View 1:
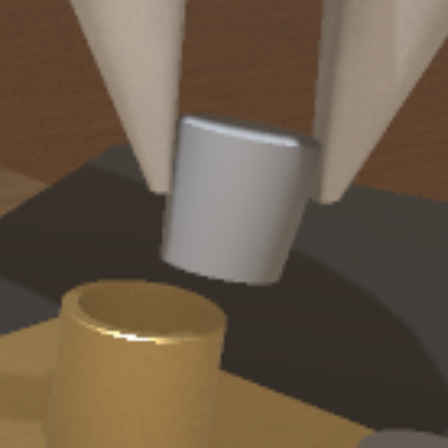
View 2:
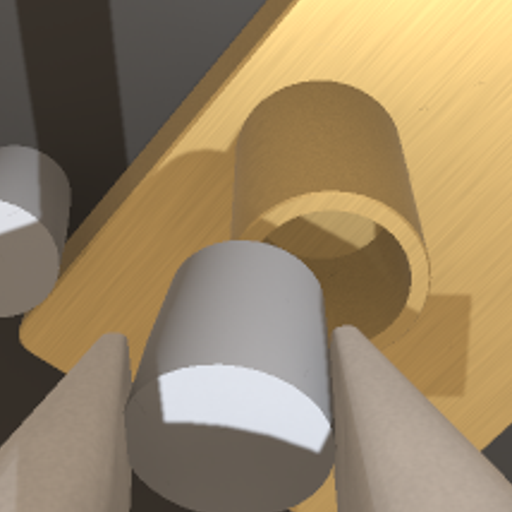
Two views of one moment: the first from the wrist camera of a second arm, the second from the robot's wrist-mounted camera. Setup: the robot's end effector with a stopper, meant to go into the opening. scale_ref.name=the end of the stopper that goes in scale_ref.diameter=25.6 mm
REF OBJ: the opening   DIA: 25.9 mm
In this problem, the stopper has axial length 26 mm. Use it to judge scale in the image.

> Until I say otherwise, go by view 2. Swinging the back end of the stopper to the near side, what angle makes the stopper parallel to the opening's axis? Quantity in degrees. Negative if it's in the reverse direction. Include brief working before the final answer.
If it were straight, the stopper would be seen about 36° from end-on
It's seen about 43° from end-on
Its back end leans 43 - 36 = 7° to the far side, so its leading end points to the near side
Answer: +7
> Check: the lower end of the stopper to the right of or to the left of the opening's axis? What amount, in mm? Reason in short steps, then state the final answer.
Leading end at [246, 302], opening at [329, 281]
Gap along the axis ≈ 11.6 mm
Pushed straight in, it lands at [248, 256]
Its miss has a component of 80.4 px left
Scale that way ≈ 6.37 px/mm
Offset = 80.4 / 6.37 = 12.6 mm
Answer: left, 12.6 mm
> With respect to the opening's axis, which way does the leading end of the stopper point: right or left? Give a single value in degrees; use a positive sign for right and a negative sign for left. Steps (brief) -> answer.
Leading end at [246, 302]
20 mm back along its center line: [231, 409]
If it were straight, that would be at [243, 396]
The difference has a component of 12.4 px left
At about 7.74 px/mm, that's 12.4 / 7.74 = 1.6 mm
Its back end leans asin(1.6 / 20) = 5° that way, so its leading end points right
Answer: +5
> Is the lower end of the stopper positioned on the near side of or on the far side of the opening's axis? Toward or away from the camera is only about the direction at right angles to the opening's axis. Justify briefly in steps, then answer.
View 2: leading end at [246, 302], opening at [329, 281]
View 1: leading end at [219, 266], opening at [144, 308]
Let g be the gap along the axis, d the offset away from view 2's camera, and s the offset to the right in view 2
s ≈ -12.6 mm
In view 2 it looks 2.0 mm out along the axis: 0.57 g + 0.82 d + 0.05 s = 2.0
In view 1 it looks 9.5 mm out along the axis: 0.94 g + 0.34 d - 0.03 s = 9.5
Solving: g = 11.4 mm, d = -4.7 mm
Answer: near side
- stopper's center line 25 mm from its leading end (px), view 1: [249, 133]
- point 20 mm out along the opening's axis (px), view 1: [157, 208]
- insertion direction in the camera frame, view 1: [-0.08, 0.88, 0.46]
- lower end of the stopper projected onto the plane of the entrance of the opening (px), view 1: [210, 323]
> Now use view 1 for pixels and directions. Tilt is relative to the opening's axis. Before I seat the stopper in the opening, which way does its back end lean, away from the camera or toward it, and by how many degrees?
Away from the camera, by 7 degrees.
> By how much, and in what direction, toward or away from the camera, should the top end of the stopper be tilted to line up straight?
7° toward the camera
